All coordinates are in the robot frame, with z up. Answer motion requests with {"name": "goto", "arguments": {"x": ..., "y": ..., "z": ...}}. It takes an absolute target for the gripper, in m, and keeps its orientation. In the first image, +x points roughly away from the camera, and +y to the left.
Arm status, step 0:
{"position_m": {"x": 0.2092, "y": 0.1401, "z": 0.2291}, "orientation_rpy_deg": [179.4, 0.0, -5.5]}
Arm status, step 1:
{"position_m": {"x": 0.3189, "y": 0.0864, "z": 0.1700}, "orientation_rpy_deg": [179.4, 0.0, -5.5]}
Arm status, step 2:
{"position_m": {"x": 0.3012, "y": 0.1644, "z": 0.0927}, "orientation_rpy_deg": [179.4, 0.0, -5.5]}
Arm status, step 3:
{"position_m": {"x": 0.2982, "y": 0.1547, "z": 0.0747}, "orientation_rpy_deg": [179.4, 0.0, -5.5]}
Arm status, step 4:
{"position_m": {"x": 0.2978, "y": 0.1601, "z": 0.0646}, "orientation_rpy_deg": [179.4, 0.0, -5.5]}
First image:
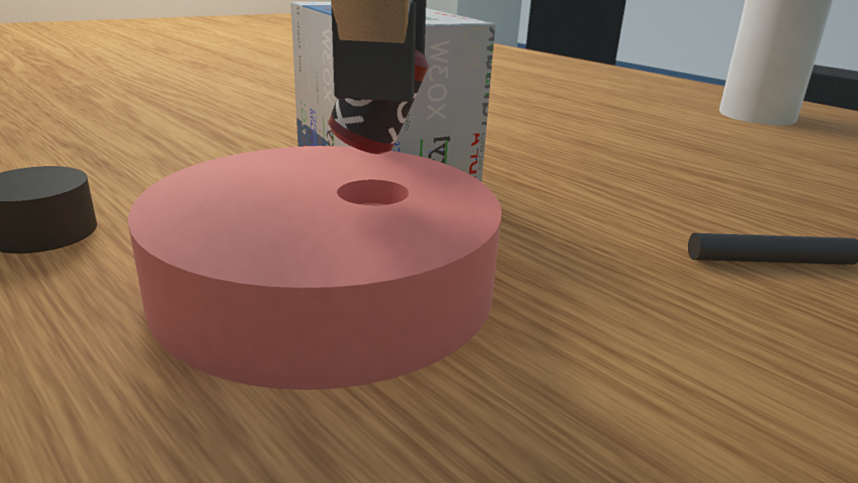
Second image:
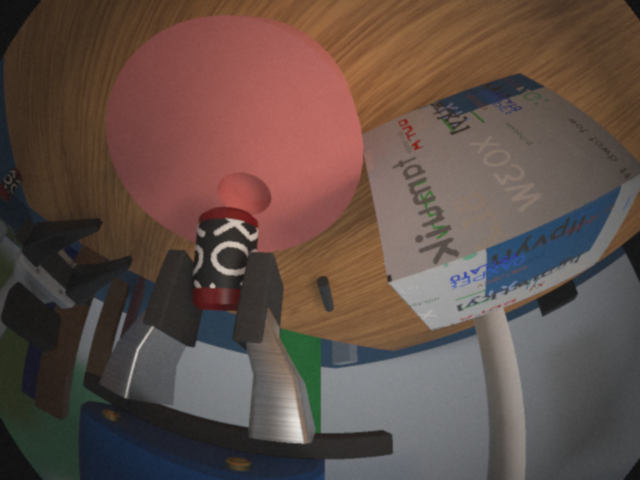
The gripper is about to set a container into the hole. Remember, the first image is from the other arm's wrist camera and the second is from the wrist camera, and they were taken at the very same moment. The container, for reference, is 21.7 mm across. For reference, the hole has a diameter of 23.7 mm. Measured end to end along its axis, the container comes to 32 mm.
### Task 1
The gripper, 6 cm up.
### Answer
{"name": "goto", "arguments": {"x": 0.2978, "y": 0.1601, "z": 0.1246}}
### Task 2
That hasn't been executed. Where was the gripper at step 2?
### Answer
{"x": 0.3012, "y": 0.1644, "z": 0.0927}
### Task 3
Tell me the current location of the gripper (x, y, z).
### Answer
{"x": 0.2978, "y": 0.1601, "z": 0.0646}
